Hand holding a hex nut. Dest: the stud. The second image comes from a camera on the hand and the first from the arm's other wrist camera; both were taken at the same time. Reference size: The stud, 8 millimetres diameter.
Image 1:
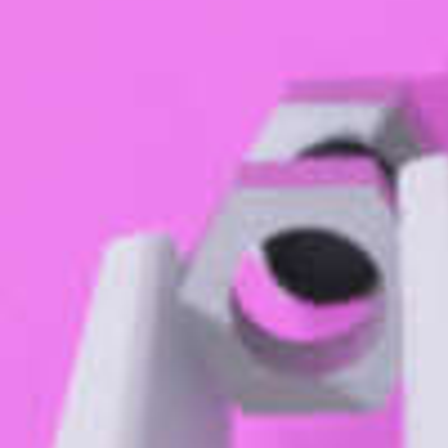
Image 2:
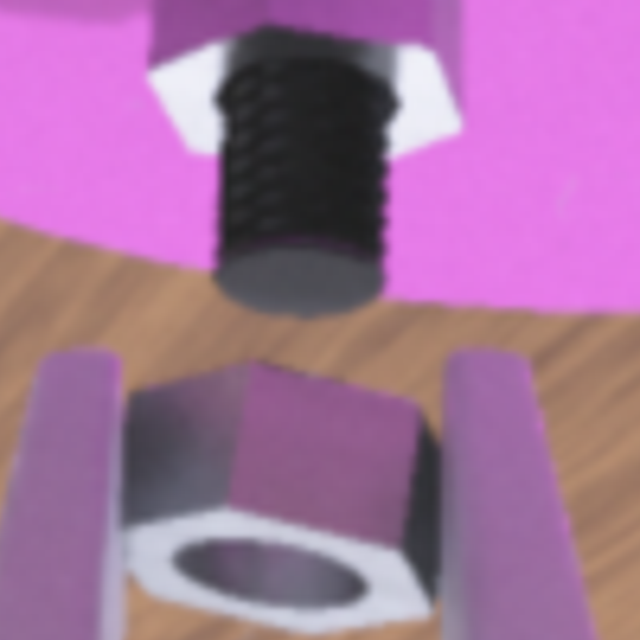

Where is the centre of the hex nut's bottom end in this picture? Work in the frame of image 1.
(308, 268)
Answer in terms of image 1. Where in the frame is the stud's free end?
(324, 247)
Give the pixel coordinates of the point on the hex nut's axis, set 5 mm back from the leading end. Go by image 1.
(308, 293)
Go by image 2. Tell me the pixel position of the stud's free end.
(299, 284)
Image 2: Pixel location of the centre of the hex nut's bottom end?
(294, 427)
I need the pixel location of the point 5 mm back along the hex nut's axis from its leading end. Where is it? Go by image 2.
(276, 535)
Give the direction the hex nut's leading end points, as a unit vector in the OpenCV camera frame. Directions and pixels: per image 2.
[0.15, -0.91, 0.40]
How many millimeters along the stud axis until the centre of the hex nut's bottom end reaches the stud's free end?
6 mm
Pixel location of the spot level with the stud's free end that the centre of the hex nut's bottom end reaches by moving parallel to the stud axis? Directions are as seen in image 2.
(300, 292)
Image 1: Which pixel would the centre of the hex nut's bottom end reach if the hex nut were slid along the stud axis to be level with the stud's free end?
(319, 235)
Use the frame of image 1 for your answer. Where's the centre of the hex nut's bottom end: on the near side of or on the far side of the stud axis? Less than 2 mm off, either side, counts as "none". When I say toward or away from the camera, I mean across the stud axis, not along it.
none
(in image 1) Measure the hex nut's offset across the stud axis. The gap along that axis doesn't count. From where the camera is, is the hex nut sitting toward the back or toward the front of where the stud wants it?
front
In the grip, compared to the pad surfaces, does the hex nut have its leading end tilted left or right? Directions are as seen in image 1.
left
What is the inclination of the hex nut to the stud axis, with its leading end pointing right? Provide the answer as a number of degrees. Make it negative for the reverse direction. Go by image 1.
-5
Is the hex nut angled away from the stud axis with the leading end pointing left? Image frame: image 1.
yes
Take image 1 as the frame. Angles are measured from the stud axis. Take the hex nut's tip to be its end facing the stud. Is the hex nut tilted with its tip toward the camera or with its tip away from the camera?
It's tilted 4° with its tip away from the camera.
